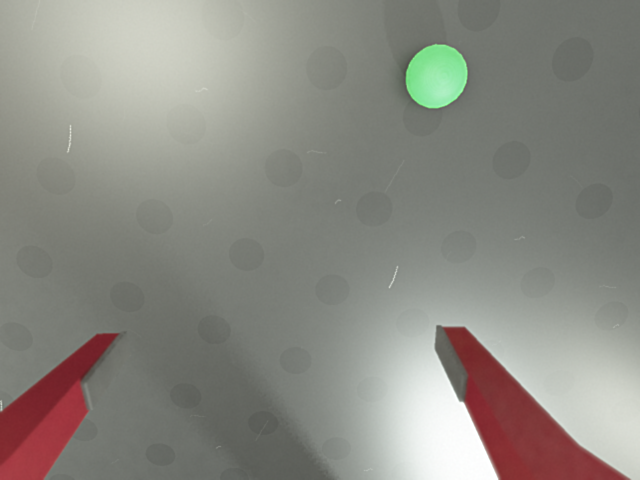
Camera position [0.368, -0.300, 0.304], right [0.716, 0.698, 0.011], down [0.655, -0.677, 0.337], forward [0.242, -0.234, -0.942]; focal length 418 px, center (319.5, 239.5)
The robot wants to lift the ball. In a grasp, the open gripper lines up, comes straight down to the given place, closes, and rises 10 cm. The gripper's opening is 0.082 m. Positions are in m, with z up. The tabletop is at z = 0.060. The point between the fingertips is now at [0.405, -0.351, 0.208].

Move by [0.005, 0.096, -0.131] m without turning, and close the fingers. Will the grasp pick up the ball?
Yes
